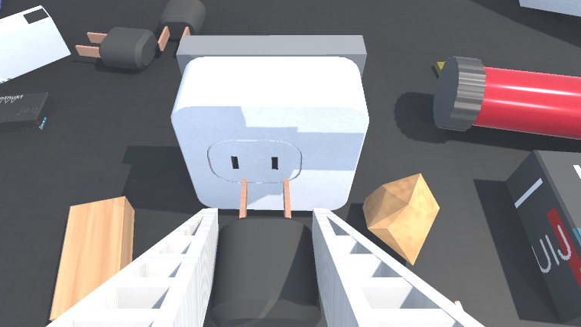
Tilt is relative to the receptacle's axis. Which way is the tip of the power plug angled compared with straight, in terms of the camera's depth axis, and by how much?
Away from the camera, 10°
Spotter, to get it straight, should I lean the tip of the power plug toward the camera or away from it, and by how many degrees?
Toward the camera, 10°
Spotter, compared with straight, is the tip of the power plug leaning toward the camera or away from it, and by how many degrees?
Away from the camera, 10°
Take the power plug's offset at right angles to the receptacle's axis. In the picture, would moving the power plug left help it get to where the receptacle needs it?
Yes
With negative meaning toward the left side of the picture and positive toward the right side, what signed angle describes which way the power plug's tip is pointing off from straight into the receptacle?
-2°
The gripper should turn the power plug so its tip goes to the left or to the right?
So the tip goes to the right.
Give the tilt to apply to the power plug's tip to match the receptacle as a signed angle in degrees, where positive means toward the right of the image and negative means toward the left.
+2°
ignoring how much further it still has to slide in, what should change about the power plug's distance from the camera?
make it closer
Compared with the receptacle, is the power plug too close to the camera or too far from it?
Too far
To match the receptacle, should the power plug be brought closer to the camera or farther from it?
Closer
